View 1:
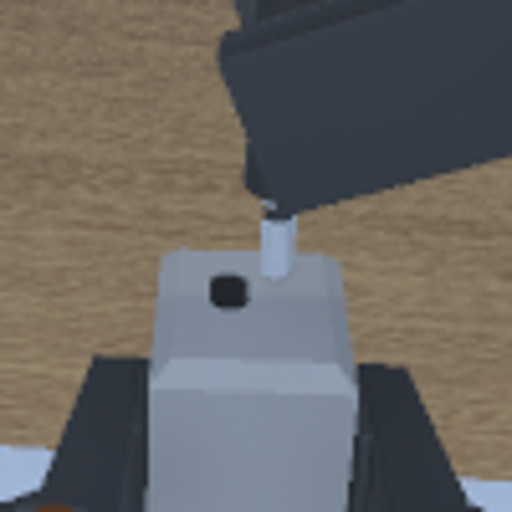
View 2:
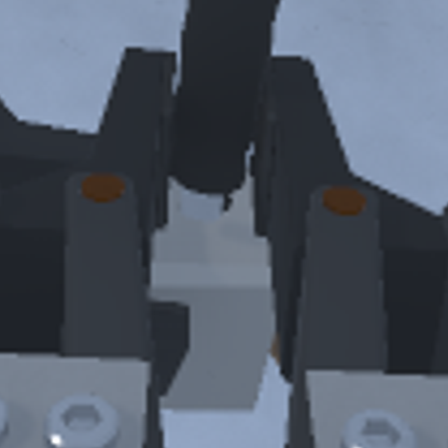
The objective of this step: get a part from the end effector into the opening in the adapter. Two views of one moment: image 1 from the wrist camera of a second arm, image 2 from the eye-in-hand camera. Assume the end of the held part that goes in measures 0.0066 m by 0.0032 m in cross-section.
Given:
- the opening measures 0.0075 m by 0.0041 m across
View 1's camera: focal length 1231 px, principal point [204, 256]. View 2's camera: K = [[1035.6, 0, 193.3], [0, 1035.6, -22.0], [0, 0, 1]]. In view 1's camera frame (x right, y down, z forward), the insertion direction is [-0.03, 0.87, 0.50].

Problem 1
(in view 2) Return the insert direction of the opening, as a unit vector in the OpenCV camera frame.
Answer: [-0.07, 0.71, 0.70]
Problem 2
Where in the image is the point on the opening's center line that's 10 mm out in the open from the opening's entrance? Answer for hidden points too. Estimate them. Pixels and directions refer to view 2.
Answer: [212, 164]
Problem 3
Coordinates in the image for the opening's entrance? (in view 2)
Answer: [207, 200]
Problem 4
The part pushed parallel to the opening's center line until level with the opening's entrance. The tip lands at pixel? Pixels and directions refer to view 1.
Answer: [274, 300]
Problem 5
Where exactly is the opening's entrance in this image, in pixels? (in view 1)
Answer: [229, 291]
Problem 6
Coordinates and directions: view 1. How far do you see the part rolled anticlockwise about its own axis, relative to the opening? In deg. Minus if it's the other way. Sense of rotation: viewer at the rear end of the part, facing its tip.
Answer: -14.1
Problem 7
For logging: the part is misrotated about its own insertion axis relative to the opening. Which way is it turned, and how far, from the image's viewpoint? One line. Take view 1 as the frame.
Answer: clockwise 14.1 degrees
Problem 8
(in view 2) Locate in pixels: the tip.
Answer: [200, 211]
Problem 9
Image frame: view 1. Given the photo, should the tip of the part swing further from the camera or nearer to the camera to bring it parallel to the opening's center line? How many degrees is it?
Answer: further, 0.8°
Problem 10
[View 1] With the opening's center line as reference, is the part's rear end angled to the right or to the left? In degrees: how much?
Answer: 0.0°
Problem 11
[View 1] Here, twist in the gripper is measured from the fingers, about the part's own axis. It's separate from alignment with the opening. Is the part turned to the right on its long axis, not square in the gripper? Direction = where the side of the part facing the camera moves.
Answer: no
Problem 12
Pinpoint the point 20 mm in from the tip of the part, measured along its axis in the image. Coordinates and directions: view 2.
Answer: [212, 132]
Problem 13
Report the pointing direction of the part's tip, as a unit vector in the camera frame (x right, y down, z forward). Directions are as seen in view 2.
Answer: [-0.08, 0.71, 0.70]
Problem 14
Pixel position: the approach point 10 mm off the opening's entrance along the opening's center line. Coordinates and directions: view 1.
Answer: [232, 215]
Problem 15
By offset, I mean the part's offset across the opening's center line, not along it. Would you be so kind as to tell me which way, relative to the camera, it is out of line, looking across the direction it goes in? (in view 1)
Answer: Toward the camera
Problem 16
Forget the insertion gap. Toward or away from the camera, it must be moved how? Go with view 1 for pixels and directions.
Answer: Away from the camera
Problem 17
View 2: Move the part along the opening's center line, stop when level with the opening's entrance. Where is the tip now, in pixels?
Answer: [197, 228]
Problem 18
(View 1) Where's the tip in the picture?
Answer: [276, 264]
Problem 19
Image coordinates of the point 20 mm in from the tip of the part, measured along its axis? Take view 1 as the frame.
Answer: [287, 99]
